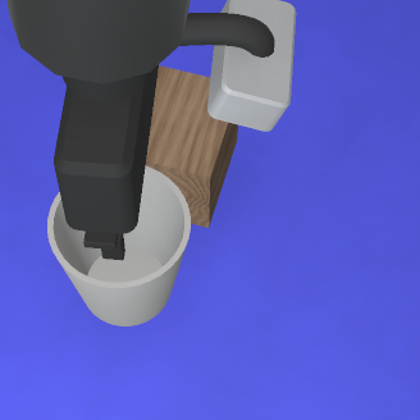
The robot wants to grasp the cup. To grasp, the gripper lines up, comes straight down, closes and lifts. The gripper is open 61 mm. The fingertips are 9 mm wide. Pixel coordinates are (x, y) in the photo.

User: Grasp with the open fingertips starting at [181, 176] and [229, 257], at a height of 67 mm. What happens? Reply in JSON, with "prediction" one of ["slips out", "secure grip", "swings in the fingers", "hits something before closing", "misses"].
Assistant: {"prediction": "misses"}
